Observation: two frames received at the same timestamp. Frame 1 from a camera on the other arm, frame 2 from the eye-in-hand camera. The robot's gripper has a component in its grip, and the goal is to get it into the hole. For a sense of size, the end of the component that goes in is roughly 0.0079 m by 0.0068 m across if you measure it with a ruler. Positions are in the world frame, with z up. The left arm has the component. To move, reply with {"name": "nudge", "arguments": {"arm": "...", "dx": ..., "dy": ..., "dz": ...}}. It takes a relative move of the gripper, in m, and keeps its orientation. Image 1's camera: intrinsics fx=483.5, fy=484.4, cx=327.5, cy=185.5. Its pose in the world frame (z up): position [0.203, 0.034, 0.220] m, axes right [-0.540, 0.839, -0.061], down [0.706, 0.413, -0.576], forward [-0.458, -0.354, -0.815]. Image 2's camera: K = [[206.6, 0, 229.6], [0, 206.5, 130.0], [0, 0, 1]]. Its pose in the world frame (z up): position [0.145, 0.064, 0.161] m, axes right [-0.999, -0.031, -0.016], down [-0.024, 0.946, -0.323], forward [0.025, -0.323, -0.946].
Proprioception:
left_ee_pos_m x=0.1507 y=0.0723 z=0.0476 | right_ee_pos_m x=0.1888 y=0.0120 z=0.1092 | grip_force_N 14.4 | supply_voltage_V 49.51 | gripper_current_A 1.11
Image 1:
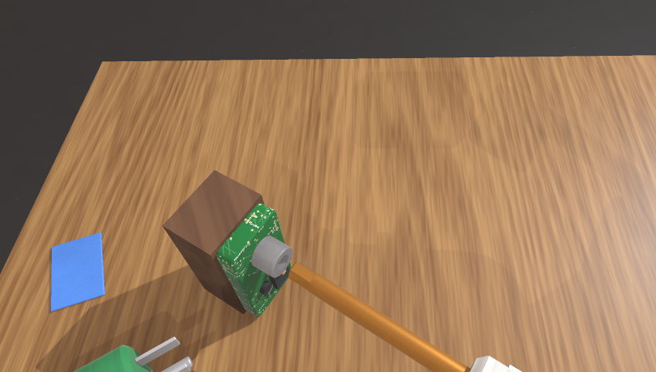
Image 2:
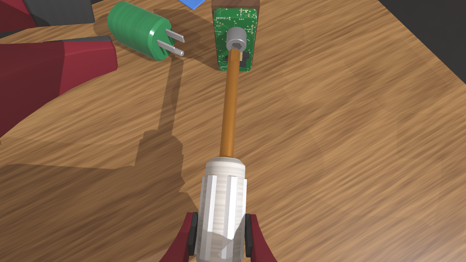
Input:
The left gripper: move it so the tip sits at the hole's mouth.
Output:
{"name": "nudge", "arguments": {"arm": "left", "dx": -0.0011, "dy": -0.0063, "dz": -0.0025}}
